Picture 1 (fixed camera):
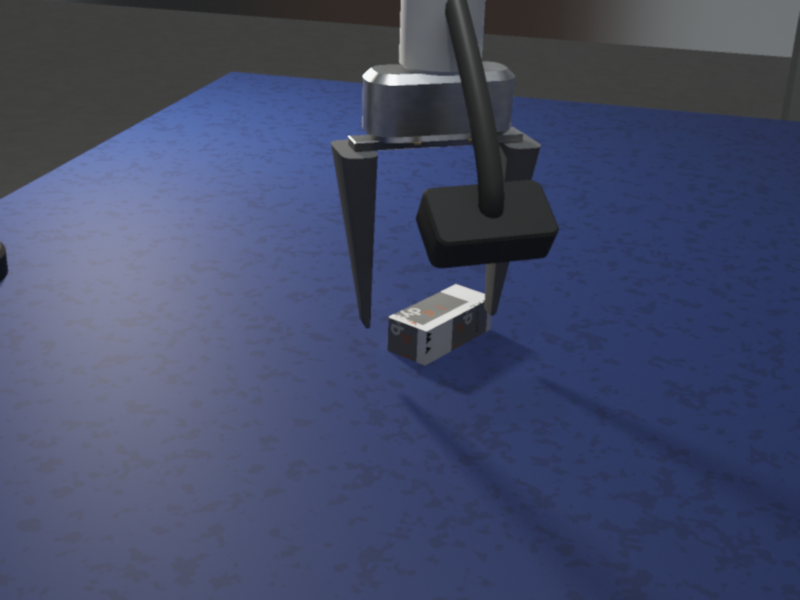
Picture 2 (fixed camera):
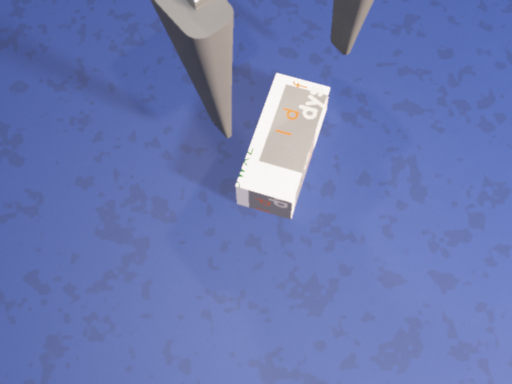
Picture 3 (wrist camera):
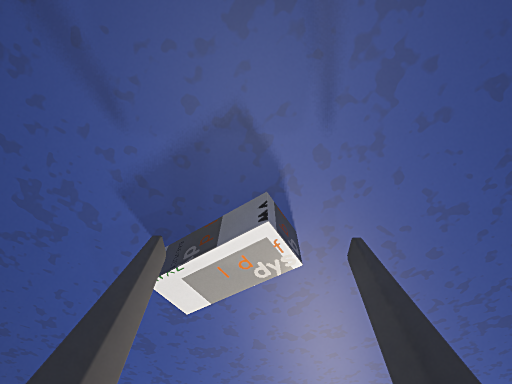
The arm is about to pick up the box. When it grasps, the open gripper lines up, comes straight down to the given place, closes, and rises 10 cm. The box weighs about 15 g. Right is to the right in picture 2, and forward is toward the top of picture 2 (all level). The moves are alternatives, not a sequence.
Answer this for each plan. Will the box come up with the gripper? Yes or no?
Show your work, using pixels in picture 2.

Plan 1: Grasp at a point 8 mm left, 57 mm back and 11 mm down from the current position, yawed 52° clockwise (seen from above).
Open fingertips: (196, 171) and (343, 203)
Their height above the table: 18 mm
Way in: clear.
The fingers overlap it by 7 mm from their tips.
Width at the pads: 32 mm
Once gripped, the pads press on it head-on.
Weight: about 15 g
Center of mass: (283, 145), 30 mm horizontally from the middle of where it's gripped
The pads can hold that.
Answer: Yes

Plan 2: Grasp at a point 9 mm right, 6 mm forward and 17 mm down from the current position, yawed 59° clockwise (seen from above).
Open fingertips: (231, 73) and (363, 114)
Their height above the table: 11 mm
Way in: clear.
The fingers overlap it by 14 mm from their tips.
Width at the pads: 31 mm
Once gripped, the pads press on it head-on.
Weight: about 15 g
Center of mass: (283, 145), 35 mm horizontally from the middle of where it's gripped
The pads can hold that.
Answer: Yes

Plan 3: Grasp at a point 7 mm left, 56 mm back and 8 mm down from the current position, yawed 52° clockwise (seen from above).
Open fingertips: (198, 168) and (345, 200)
Their height above the table: 20 mm
Way in: clear.
The fingers overlap it by 4 mm from their tips.
Width at the pads: 32 mm
Once gripped, the pads press on it head-on.
Weight: about 15 g
Center of mass: (283, 145), 29 mm horizontally from the middle of where it's gripped
The pads can hold that.
Answer: Yes
